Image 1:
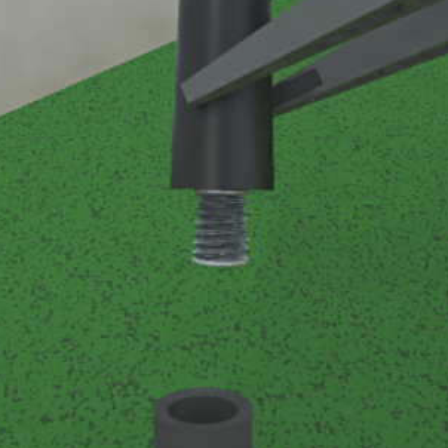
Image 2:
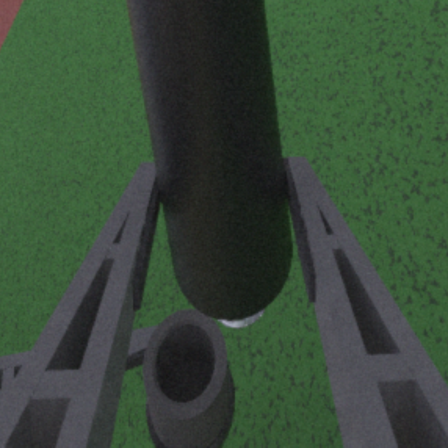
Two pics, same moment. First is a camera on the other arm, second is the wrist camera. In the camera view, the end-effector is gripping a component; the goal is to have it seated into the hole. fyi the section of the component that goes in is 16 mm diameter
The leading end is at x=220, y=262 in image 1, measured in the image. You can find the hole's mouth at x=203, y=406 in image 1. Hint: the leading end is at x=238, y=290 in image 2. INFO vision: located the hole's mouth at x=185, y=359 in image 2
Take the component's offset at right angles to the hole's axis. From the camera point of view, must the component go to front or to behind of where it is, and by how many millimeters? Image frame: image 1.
To front, 15.4 mm
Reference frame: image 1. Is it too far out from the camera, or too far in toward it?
Too far out from the camera, 15.4 mm.
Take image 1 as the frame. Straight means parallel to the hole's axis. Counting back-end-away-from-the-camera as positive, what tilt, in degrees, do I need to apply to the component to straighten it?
3 degrees
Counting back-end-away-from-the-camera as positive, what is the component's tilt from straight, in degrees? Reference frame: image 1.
-3 degrees
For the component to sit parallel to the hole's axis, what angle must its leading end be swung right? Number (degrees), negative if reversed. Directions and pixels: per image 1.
1
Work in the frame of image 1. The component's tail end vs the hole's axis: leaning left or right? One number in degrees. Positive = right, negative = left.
1
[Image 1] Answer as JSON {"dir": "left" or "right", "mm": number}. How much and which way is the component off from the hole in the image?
{"dir": "right", "mm": 4.4}
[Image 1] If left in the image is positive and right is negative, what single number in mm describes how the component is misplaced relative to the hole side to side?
-4.4 mm
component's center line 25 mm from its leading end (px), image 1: x=221, y=170
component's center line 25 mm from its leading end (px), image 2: x=230, y=232
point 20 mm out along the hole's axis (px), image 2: x=179, y=320
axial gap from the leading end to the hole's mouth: 32.7 mm
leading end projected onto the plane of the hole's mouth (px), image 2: x=242, y=357
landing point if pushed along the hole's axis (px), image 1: x=220, y=382
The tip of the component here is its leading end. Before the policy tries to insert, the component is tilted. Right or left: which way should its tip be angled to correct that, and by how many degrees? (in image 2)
Left, 3 degrees
